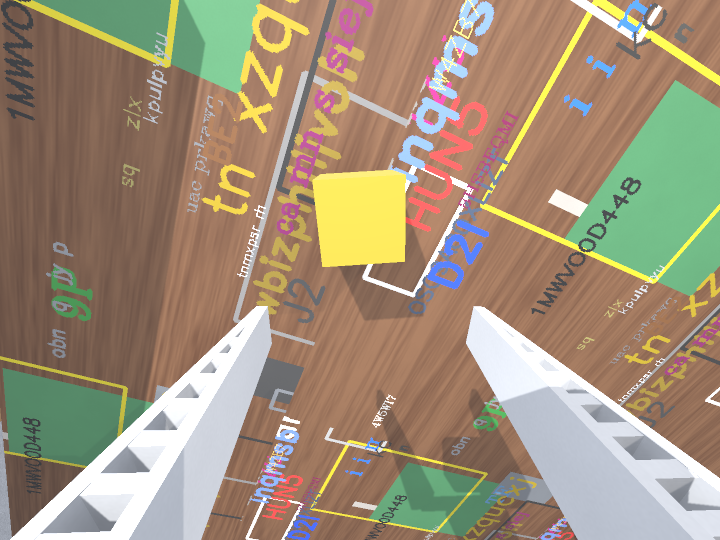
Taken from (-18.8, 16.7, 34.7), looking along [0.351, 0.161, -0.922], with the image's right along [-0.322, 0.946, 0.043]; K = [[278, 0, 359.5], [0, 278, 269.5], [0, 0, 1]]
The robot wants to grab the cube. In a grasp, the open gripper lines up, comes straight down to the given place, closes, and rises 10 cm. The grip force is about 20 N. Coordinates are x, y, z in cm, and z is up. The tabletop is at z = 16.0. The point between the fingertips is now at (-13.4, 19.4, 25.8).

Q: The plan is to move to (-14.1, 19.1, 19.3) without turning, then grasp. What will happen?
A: It's held firmly, and lifts cleanly.

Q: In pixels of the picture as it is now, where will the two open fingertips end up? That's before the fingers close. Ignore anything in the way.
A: (297, 250) and (427, 252)

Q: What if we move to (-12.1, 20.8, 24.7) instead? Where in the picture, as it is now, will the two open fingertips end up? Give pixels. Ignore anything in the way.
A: (302, 343) and (474, 342)

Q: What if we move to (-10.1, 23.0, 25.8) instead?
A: (337, 406) and (507, 404)
